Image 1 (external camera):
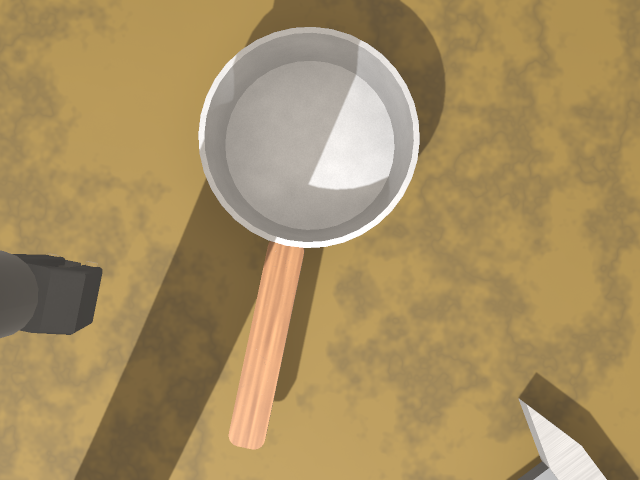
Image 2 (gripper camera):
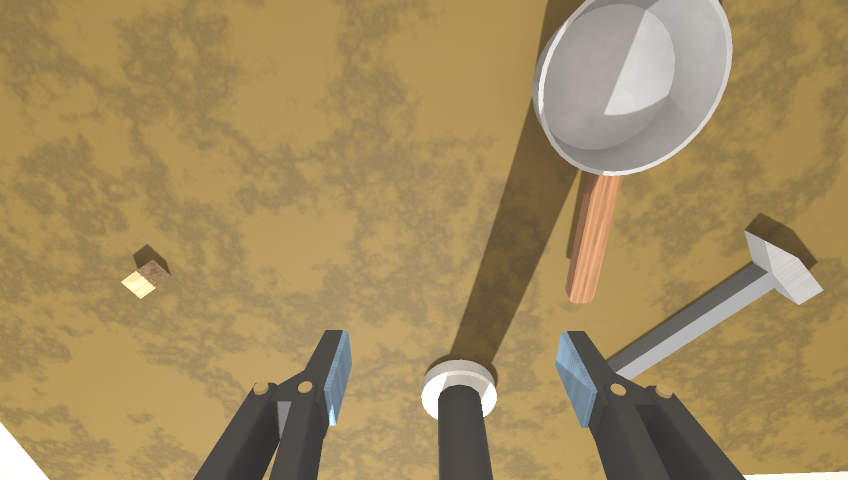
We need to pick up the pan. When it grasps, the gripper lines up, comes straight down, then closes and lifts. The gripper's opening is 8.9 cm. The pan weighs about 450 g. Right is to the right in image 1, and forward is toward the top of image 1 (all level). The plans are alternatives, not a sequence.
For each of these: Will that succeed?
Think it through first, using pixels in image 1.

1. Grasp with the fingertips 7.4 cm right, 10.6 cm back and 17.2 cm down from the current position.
Open fingertips: (113, 414) and (257, 442)
Their height above the table: 3.6 cm
Way in: a finger hits the pan at (259, 447).
Answer: No.

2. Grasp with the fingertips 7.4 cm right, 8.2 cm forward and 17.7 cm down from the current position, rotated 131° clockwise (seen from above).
Open fingertips: (130, 165) and (244, 75)
Their height above the table: 3.1 cm
Way in: a finger hits the pan at (235, 56).
Answer: No.
